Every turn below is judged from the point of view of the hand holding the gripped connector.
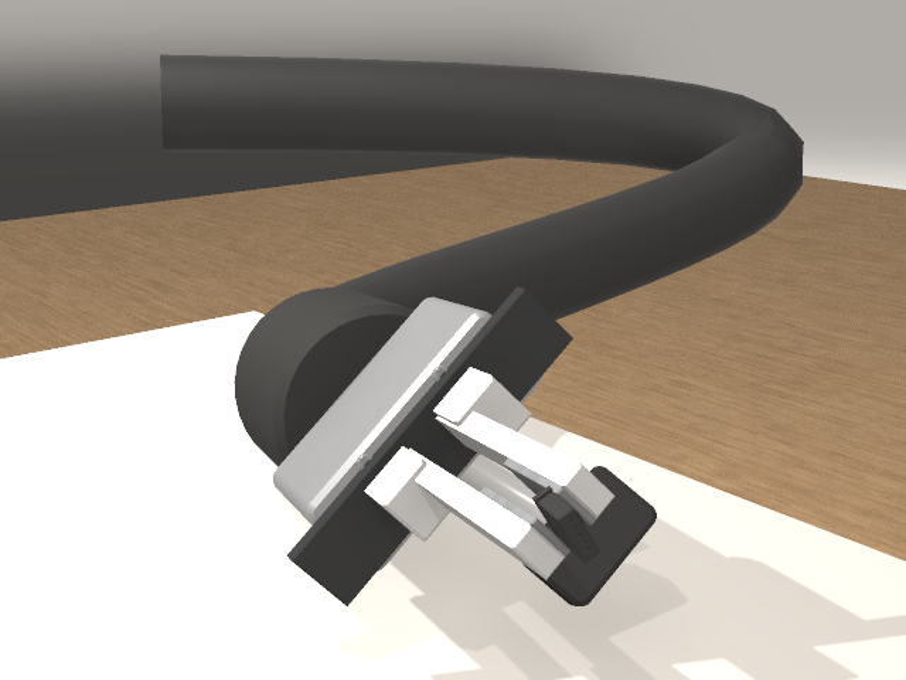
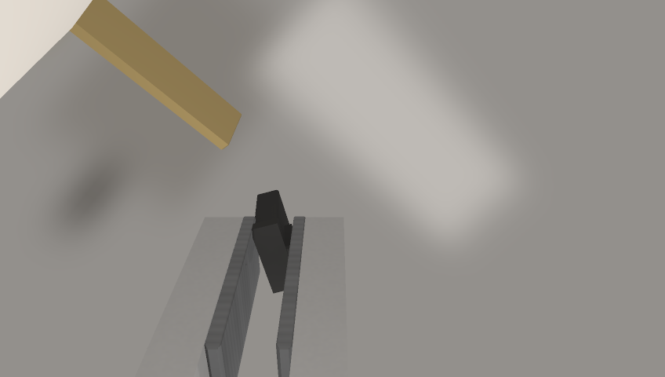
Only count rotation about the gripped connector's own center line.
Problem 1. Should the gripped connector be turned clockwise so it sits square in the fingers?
yes
